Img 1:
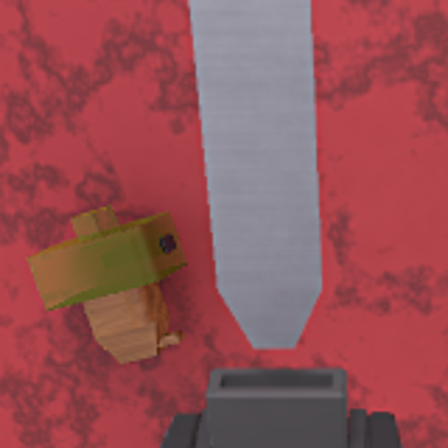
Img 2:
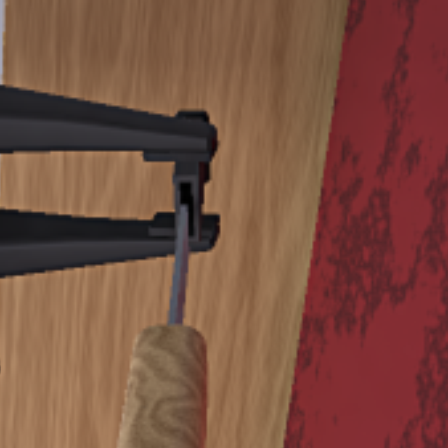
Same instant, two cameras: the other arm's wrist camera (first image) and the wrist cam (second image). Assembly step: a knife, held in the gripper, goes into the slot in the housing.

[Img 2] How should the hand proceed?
It's lined up and straight, so slide it straight in.
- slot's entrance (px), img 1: (276, 380)
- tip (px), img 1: (274, 347)
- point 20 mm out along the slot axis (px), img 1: (266, 226)
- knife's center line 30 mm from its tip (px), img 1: (257, 94)
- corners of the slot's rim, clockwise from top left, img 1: (222, 373), (333, 373), (332, 387), (219, 387)
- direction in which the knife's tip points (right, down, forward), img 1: [0.02, 0.84, 0.54]
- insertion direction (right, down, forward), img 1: [0.02, 0.84, 0.54]
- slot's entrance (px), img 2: (187, 209)
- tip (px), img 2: (186, 217)
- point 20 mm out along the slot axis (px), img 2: (183, 243)
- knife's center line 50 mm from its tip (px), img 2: (176, 314)
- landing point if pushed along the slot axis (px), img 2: (187, 209)
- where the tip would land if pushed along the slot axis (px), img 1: (276, 380)
